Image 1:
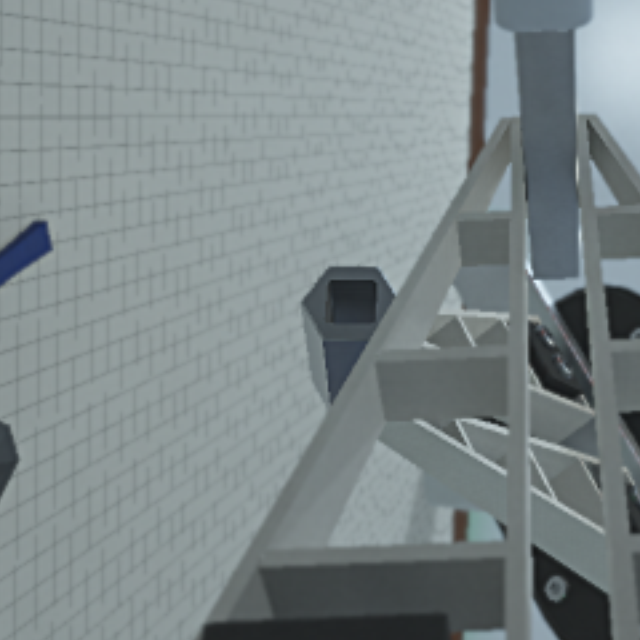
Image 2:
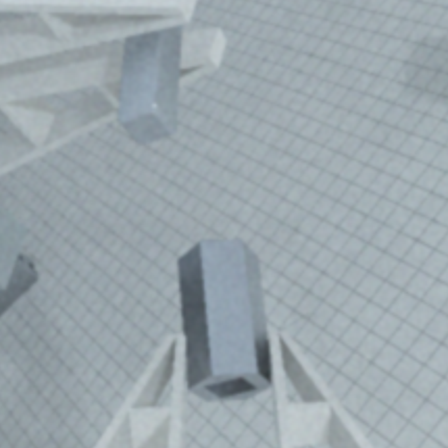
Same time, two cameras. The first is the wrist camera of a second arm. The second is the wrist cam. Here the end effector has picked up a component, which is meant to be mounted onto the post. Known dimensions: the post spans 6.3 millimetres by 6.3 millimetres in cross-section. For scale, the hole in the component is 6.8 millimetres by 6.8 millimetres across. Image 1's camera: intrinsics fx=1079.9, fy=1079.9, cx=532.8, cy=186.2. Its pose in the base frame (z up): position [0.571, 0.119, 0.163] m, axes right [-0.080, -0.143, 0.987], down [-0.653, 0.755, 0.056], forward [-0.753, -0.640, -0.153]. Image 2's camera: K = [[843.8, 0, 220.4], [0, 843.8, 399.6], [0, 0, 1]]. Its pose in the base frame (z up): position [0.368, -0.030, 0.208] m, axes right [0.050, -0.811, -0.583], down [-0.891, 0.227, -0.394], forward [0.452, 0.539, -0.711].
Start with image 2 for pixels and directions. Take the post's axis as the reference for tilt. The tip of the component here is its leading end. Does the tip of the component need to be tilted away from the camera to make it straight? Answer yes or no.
yes
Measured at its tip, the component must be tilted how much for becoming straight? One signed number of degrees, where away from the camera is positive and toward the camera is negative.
+5°
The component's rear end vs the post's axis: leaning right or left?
Right
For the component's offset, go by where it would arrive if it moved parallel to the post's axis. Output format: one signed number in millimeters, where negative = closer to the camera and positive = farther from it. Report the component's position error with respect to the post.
25.2
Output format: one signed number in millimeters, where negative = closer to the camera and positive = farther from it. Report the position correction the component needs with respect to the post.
-25.2
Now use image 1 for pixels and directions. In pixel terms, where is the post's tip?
(555, 263)
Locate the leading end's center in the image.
(351, 301)
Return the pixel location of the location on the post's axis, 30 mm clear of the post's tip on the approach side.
(560, 377)
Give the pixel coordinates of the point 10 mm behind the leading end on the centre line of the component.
(354, 337)
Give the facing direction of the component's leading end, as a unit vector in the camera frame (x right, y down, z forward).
[0.10, -0.60, -0.79]
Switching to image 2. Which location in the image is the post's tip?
(146, 129)
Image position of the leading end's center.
(217, 257)
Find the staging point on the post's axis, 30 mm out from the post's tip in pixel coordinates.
(132, 312)
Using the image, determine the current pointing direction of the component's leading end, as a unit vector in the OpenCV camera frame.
[-0.09, -0.94, 0.34]
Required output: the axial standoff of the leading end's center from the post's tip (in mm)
3.3
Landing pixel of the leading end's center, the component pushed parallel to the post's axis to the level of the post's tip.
(218, 240)
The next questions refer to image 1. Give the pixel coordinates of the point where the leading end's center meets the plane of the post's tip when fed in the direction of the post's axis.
(347, 287)
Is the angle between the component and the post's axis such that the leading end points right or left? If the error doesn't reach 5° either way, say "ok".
Right
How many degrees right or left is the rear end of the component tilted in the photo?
7° left.
